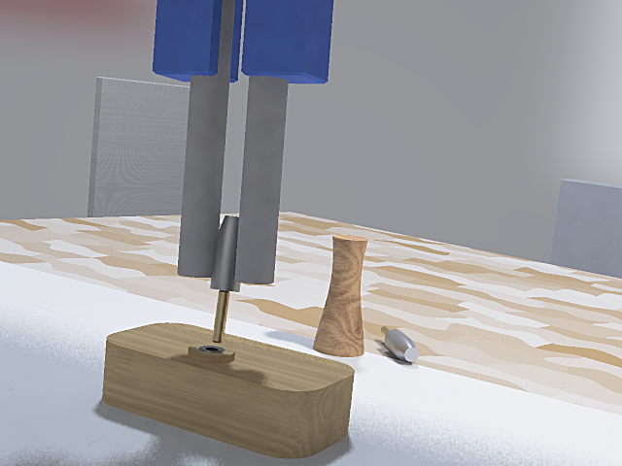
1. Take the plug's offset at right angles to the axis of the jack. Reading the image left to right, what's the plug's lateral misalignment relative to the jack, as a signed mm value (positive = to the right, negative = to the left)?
+1.7 mm

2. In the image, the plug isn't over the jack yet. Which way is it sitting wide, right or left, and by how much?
Right, 1.7 mm

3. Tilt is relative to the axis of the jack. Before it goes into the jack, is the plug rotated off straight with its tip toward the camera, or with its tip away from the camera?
It's rotated with its tip toward the camera.

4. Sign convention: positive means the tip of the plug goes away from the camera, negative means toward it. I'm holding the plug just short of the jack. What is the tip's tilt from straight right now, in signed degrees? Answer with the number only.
-11

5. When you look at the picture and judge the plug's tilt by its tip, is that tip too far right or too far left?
The tip is too far left.

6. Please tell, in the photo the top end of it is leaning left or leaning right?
right
